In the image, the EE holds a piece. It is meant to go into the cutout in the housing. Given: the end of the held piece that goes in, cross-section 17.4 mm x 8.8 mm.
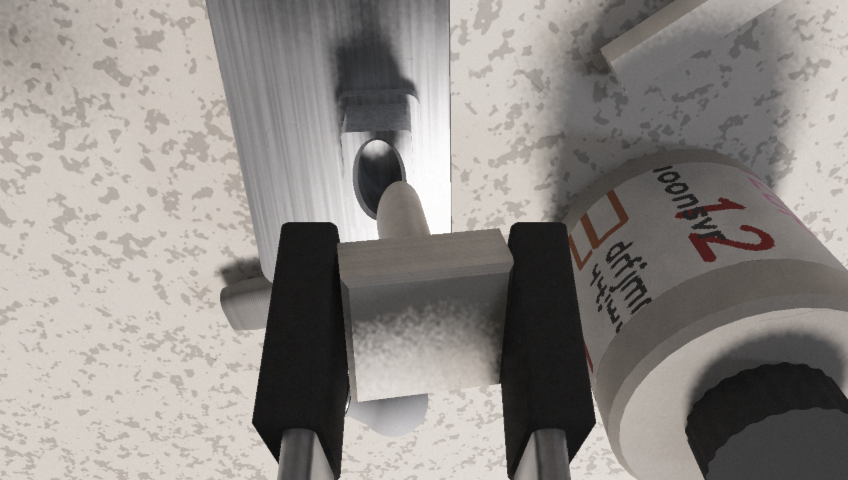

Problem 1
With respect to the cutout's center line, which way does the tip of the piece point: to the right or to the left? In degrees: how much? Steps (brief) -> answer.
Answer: Tip at x=399, y=220
30 mm back along its center line: x=426, y=327
If it were straight, that would be at x=399, y=327
The difference has a component of 26.8 px to the right
At about 6.68 px/mm, that's 26.8 / 6.68 = 4.0 mm
Its back end leans asin(4.0 / 30) = 8° that way, so its tip points to the left
So: left, 8°
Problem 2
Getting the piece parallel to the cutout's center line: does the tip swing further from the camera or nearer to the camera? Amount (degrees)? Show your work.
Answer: Tip at x=399, y=220
30 mm back along its center line: x=426, y=327
If it were straight, that would be at x=399, y=327
The difference has a component of 0.4 px further from the camera
At about 5.05 px/mm, that's 0.4 / 5.05 = 0.1 mm
Its back end leans asin(0.1 / 30) = 0° that way
So: 0°
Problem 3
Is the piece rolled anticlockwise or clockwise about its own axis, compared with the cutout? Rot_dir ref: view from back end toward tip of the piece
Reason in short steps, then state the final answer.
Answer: Across its tip, its midline runs from x=378, y=222 to x=420, y=218
Matched to the cutout, that would run from x=379, y=222 to x=420, y=217
So it's rolled about 2° clockwise
So: clockwise
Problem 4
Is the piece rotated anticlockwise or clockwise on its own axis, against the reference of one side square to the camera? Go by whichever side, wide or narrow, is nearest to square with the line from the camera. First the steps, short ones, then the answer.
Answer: Across its tip, its midline runs from x=378, y=222 to x=420, y=218
Square to the camera, that would run from x=379, y=225 to x=420, y=215
So it's rolled about 11° clockwise
So: clockwise
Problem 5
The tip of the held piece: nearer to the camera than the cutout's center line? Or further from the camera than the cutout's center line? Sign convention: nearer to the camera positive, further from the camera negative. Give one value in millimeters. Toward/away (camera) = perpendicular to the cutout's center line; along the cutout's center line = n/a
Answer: 0.5
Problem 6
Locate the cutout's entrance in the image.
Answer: x=379, y=181
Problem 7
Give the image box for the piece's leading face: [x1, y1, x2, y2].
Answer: [378, 182, 420, 255]
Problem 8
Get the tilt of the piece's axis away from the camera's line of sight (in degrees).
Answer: 33°
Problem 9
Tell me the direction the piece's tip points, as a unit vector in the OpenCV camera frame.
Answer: [-0.16, -0.56, 0.81]
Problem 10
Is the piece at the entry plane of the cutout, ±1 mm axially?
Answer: no
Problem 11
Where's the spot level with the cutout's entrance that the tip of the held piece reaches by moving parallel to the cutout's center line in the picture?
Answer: x=399, y=179
